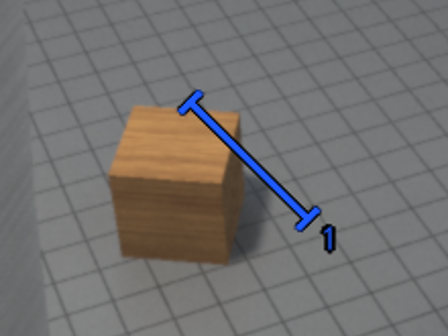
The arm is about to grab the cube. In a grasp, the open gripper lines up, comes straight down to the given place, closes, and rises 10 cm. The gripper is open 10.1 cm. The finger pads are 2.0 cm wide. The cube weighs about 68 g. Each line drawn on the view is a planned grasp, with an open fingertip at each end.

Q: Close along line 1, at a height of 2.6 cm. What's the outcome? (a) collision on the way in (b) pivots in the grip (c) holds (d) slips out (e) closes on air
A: d
